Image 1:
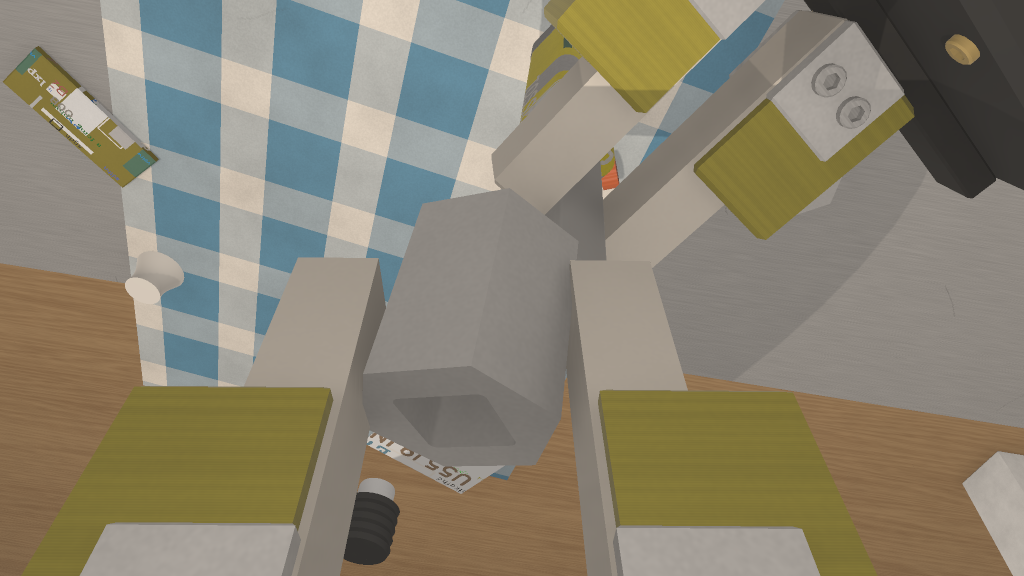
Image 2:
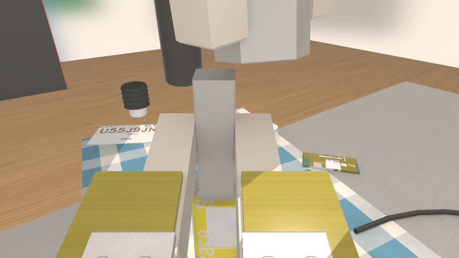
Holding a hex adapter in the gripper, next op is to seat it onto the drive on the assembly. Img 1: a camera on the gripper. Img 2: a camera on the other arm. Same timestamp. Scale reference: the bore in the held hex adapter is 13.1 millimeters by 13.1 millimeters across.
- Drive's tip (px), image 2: (214, 74)
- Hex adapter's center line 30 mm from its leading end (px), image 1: (458, 412)
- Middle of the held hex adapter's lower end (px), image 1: (493, 251)
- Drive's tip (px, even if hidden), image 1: (559, 282)
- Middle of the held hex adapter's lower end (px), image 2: (262, 58)
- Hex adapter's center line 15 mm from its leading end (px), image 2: (260, 4)

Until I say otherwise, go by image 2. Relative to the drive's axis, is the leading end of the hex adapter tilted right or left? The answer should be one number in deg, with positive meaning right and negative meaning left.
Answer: 5

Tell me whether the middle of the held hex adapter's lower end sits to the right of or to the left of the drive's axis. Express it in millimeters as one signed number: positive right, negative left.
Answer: 14.5

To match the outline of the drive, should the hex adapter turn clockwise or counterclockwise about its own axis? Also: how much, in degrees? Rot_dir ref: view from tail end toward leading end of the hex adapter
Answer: Counterclockwise, 29 degrees

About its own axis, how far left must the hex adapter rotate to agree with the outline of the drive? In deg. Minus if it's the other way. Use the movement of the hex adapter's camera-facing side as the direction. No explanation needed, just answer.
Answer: -29

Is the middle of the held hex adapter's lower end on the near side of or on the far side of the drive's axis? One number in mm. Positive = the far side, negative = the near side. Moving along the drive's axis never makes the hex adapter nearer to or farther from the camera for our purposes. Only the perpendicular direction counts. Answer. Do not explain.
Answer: 1.5

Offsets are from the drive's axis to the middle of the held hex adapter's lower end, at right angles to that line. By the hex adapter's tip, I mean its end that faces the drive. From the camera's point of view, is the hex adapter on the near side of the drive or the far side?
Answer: The far side.
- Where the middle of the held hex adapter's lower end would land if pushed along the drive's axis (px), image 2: (261, 73)
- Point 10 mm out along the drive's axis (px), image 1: (557, 320)
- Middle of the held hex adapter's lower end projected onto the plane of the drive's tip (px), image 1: (496, 236)
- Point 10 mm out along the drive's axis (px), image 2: (213, 40)
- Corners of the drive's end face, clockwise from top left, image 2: (196, 68), (234, 68), (235, 80), (191, 80)

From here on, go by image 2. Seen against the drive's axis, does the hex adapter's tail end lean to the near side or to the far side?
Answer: Far side

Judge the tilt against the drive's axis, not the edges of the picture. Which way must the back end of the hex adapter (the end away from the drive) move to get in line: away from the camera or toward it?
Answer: Toward it

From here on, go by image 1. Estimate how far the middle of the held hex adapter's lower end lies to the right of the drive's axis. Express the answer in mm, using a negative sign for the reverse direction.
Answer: -11.7

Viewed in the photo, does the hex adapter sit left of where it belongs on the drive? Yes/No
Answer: Yes

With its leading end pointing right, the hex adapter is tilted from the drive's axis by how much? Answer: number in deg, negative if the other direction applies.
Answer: 3

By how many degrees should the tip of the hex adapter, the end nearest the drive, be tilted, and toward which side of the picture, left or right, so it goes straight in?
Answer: 3° to the left
